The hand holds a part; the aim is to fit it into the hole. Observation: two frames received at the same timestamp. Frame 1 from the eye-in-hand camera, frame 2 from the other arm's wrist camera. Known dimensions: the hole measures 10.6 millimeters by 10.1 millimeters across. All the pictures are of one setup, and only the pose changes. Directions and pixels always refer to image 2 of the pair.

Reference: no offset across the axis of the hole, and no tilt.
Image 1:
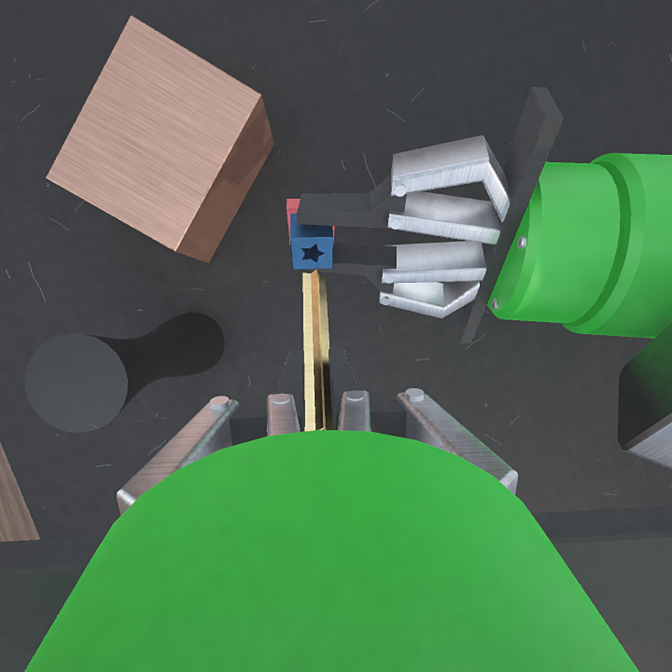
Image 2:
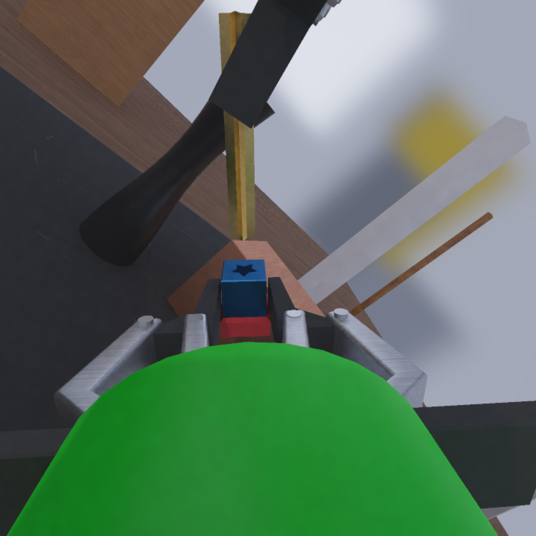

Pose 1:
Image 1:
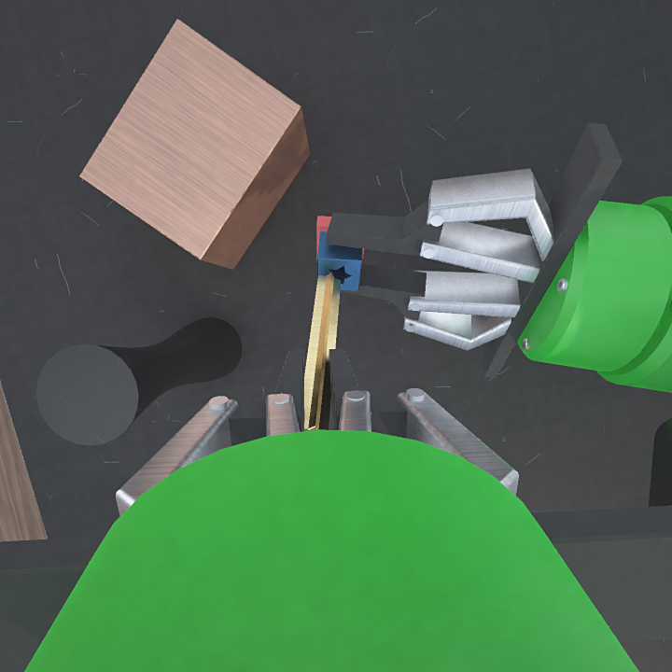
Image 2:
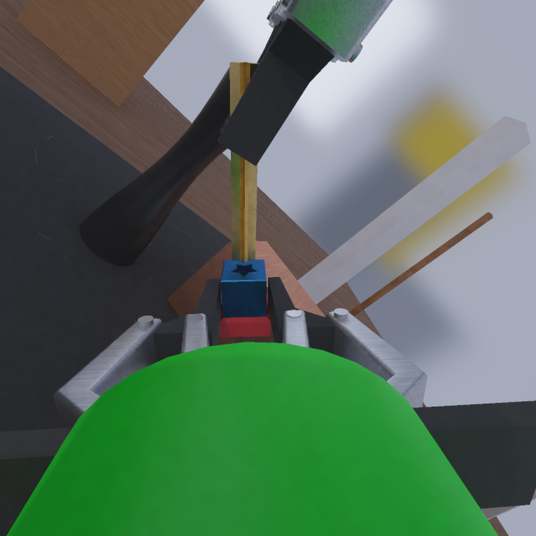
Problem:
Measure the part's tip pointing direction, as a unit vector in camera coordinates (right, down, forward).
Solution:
[-0.03, 0.90, 0.44]

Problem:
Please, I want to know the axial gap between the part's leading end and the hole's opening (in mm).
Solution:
2.8

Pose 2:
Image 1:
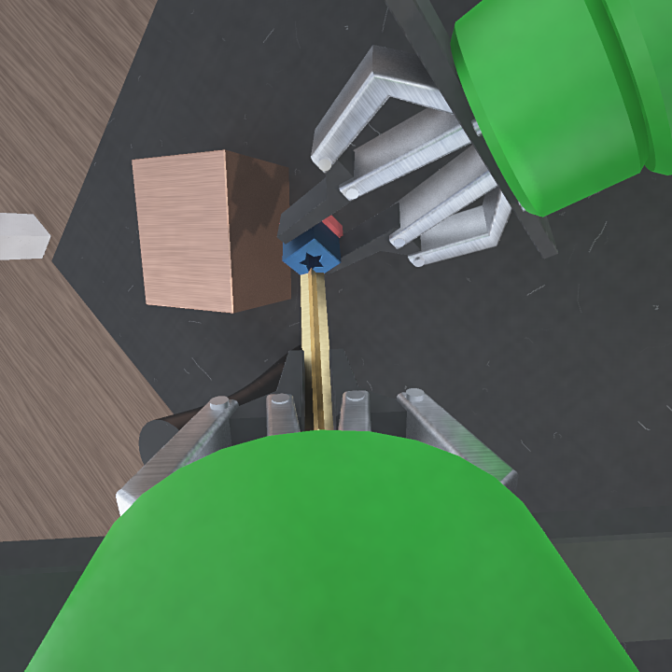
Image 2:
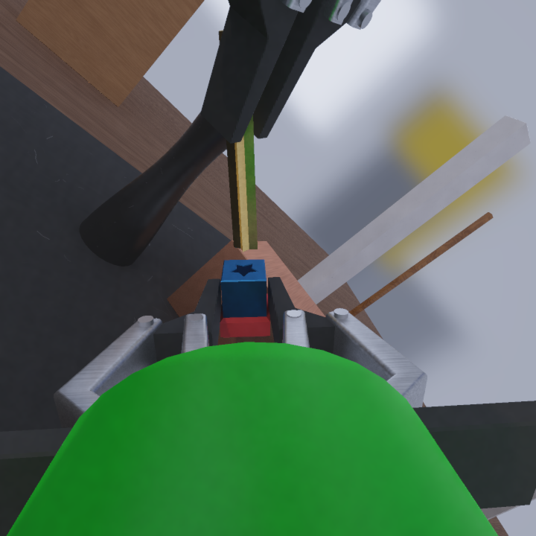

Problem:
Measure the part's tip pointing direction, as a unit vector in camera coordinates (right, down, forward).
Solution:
[0.02, 0.89, 0.46]

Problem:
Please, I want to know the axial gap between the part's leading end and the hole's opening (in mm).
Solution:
10.4

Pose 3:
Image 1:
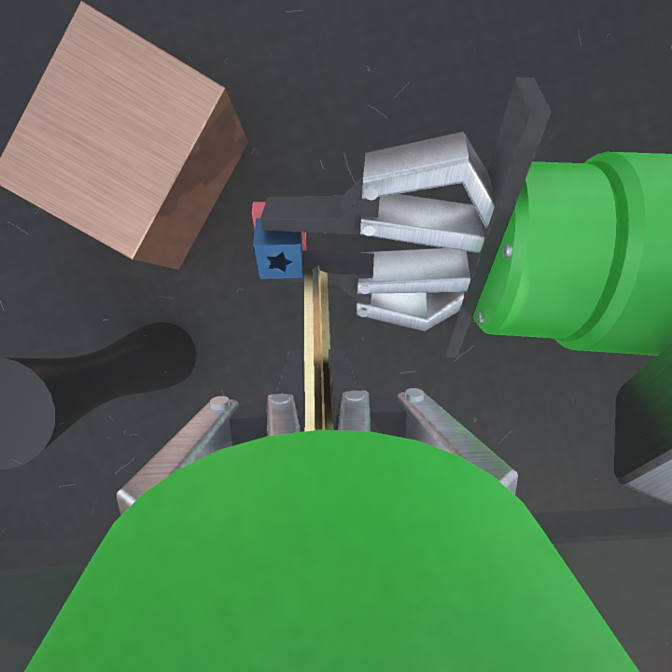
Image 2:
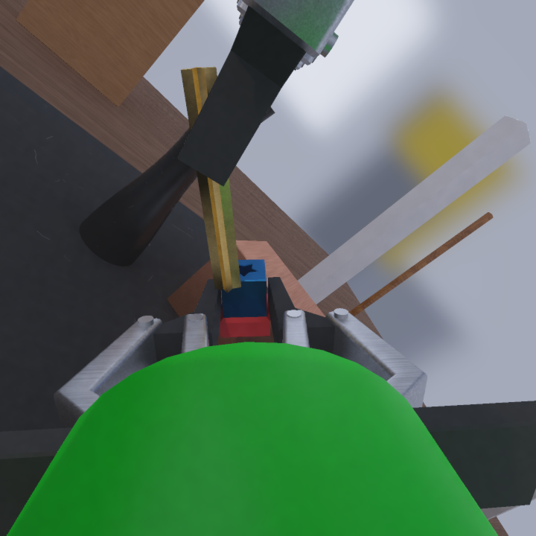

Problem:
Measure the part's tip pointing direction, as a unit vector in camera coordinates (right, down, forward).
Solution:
[0.06, 0.89, 0.46]

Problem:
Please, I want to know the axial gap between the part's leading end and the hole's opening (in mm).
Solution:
0.4
